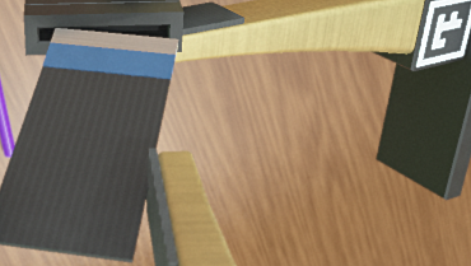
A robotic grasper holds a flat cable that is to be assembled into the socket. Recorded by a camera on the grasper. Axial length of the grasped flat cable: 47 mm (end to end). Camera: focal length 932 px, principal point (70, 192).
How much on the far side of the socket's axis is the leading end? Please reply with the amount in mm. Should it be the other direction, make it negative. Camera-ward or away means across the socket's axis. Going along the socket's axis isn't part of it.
-0.3
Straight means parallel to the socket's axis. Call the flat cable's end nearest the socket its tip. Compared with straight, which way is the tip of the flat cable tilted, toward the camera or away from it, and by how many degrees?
Toward the camera, 15°
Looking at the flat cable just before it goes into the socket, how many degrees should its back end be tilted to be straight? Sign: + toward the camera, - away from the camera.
+15°
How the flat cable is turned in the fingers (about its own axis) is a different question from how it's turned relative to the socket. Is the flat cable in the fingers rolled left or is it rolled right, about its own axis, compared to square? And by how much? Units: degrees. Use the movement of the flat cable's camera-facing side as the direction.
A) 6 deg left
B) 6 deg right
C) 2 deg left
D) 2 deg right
C
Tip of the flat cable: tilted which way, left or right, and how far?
15° to the right
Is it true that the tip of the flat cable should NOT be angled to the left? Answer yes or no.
no
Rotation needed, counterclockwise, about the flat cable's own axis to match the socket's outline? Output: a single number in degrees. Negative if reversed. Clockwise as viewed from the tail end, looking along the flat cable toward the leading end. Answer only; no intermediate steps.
0
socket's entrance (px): (103, 34)
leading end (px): (116, 36)
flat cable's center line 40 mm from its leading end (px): (67, 211)
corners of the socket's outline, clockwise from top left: (38, 29), (168, 25), (168, 38), (39, 41)
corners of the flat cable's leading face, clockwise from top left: (55, 27), (178, 39), (178, 44), (56, 33)
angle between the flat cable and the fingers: 21 deg
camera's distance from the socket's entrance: 16.2 cm
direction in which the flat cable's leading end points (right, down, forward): [0.21, -0.73, 0.65]
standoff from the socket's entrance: 2.7 mm
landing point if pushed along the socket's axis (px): (115, 30)
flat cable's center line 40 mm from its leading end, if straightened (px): (133, 151)
